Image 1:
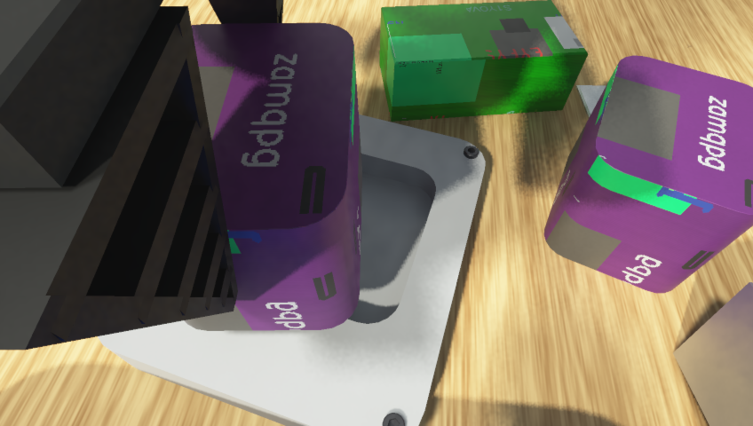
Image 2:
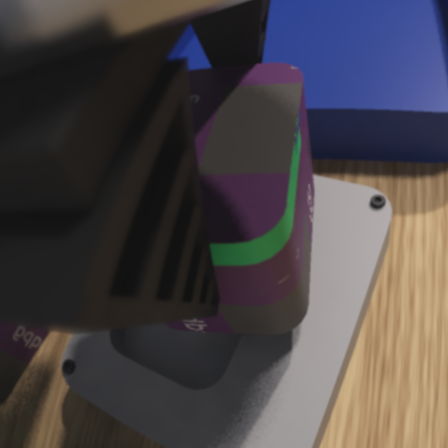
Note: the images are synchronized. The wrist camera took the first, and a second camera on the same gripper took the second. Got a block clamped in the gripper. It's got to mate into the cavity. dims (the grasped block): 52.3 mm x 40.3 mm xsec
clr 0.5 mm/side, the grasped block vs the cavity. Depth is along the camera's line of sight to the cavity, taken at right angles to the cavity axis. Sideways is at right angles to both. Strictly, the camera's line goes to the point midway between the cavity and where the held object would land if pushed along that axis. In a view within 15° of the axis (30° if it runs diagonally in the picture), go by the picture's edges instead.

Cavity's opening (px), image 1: (348, 223)
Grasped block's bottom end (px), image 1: (280, 228)
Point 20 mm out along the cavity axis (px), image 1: (345, 176)
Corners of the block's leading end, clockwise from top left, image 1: (221, 152), (362, 151), (358, 329), (170, 331)
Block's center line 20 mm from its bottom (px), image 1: (261, 176)
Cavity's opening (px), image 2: (191, 289)
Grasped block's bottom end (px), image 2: (238, 243)
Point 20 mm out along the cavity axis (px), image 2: (164, 253)
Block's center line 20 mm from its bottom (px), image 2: (220, 195)
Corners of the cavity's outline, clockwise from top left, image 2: (181, 205), (289, 234), (213, 399), (100, 342)
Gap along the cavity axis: 10.4 mm
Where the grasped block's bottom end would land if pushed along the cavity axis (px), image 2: (248, 262)
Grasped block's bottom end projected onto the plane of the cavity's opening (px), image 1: (286, 250)
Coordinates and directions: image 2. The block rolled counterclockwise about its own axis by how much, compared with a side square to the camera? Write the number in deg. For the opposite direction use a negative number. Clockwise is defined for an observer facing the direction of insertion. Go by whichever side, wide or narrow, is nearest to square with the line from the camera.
-27
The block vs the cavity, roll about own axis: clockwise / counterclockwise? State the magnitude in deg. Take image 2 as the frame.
19° counterclockwise
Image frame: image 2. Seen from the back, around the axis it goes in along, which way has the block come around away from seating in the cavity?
Counterclockwise
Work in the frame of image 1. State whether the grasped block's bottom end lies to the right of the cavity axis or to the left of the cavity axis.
Left
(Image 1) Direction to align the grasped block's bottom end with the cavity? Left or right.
Right
